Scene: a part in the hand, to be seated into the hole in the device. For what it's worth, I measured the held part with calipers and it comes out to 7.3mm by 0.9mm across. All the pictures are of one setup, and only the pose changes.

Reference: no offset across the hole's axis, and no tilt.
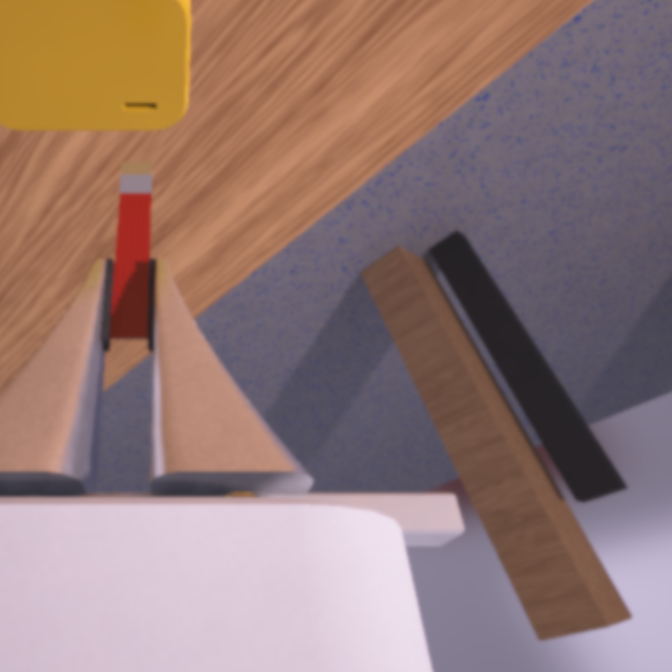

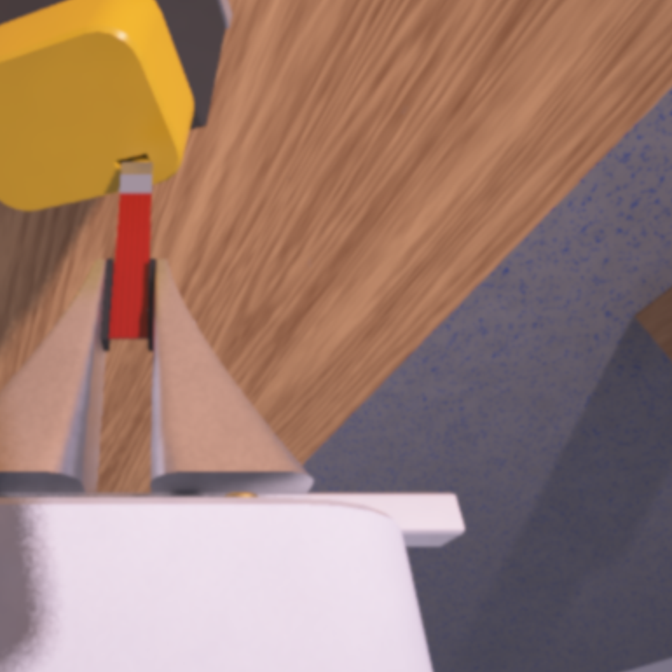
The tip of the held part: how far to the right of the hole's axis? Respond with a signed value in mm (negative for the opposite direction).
1.4

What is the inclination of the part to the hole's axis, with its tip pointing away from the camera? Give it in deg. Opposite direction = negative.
-4

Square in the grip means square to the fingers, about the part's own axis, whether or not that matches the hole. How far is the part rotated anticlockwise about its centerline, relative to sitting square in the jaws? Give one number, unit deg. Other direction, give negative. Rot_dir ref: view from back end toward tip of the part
0
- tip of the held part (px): (137, 163)

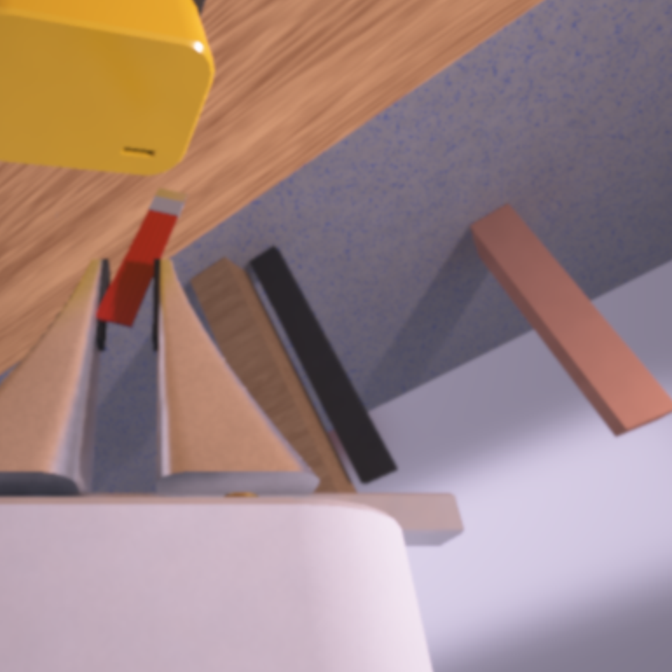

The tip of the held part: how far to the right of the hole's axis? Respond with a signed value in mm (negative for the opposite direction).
6.6

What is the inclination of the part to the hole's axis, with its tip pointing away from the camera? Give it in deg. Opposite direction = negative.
19

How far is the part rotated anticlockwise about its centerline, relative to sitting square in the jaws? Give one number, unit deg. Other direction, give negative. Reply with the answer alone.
-6
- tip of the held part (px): (173, 192)
